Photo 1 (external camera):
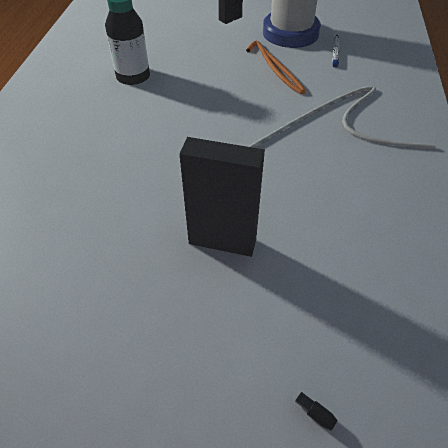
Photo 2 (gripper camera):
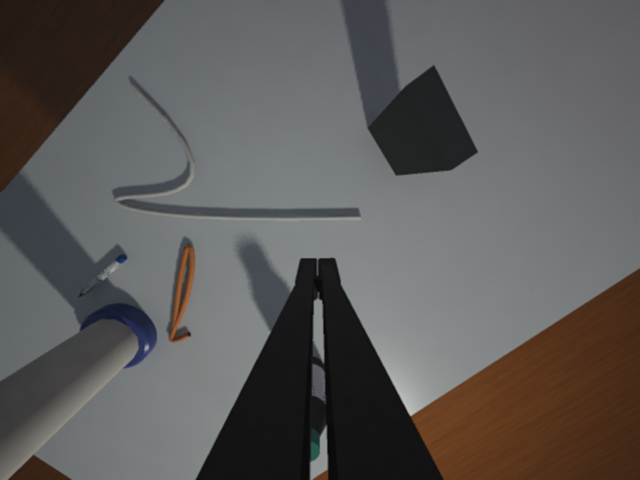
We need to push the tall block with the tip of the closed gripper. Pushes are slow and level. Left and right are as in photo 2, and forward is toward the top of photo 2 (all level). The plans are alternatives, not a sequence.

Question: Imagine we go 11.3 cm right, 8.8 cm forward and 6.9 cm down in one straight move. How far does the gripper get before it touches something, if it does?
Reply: About 10.9 cm

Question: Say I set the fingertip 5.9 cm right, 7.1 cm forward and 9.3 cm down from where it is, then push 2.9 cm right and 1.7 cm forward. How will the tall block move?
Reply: It starts to tip over.

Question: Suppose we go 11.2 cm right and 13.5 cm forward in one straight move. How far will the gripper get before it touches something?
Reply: All the way

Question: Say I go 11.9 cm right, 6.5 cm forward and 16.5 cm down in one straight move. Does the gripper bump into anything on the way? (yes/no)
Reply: yes

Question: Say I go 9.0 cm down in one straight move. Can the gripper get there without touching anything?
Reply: Yes
